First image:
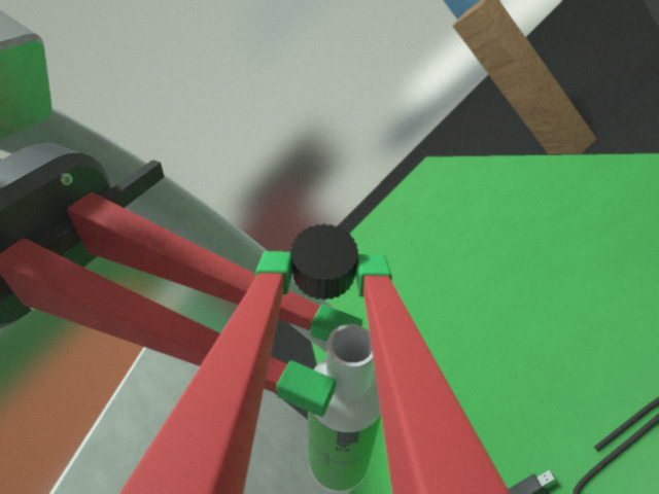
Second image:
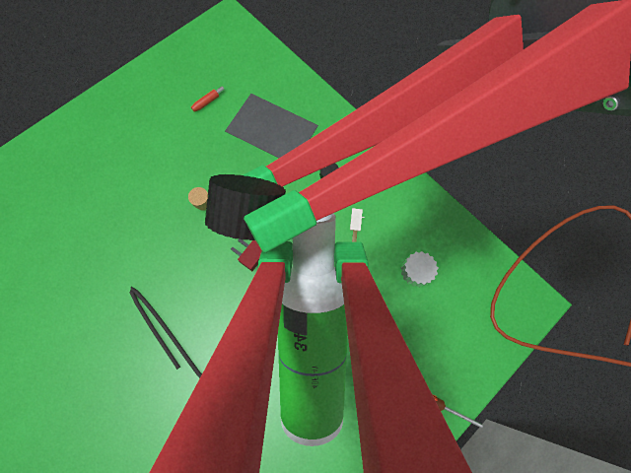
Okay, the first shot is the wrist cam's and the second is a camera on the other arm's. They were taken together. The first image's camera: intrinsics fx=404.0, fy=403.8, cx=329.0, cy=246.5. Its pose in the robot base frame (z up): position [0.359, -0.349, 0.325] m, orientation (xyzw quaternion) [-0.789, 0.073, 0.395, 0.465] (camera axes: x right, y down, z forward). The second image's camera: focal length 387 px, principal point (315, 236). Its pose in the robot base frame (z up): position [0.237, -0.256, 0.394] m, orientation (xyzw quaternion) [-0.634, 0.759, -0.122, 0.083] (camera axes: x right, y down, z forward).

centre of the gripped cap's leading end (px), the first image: (324, 272)
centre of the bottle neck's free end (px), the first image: (352, 344)
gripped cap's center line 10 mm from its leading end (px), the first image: (324, 255)
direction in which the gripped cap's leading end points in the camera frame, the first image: [-0.02, 0.58, 0.82]
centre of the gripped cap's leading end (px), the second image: (242, 226)
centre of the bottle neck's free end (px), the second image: (313, 215)
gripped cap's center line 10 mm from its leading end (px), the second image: (247, 194)
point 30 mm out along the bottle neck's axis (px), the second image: (314, 125)
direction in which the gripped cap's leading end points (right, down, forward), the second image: [-0.19, 0.92, 0.33]
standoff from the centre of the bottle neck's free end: 3.2 mm
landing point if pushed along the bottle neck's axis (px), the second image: (243, 236)
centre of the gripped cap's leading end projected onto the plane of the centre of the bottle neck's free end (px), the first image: (324, 278)

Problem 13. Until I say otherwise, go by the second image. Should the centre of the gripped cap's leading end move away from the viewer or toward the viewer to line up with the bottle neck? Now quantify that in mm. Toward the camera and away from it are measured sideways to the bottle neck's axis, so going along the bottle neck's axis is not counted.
away, 16.5 mm

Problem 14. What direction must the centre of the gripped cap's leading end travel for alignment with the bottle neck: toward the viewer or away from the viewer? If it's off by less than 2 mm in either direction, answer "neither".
away

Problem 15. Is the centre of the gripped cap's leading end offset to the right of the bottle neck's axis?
no

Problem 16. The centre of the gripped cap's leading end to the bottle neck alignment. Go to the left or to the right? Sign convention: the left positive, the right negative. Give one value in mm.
-22.8

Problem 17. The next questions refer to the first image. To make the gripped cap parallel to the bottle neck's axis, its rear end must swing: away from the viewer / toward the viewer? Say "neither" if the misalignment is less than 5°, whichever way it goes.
away
